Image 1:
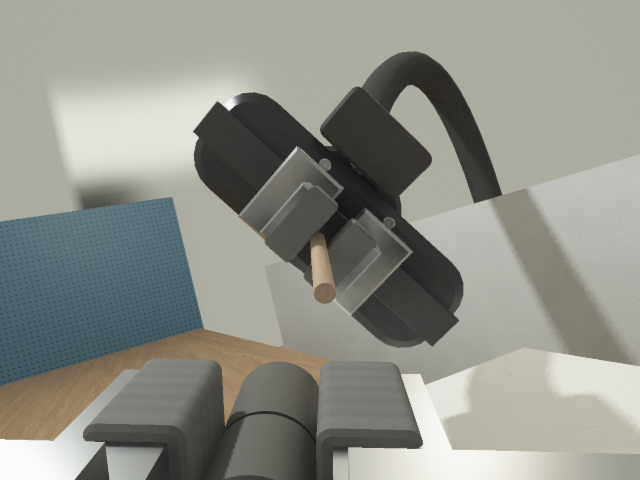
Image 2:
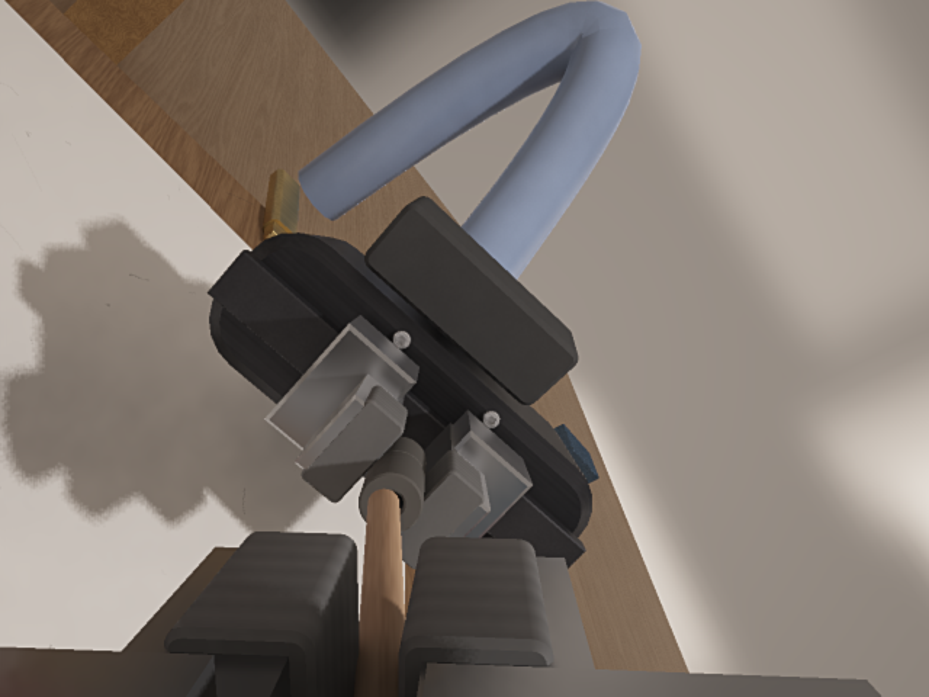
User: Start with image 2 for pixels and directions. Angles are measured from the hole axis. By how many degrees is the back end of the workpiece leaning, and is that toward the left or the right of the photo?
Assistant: 5°, toward the right.

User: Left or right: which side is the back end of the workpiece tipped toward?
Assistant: Right

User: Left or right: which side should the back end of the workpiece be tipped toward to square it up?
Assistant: Left

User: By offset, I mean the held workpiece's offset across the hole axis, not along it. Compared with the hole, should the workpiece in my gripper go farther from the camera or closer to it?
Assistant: It should go farther from the camera.
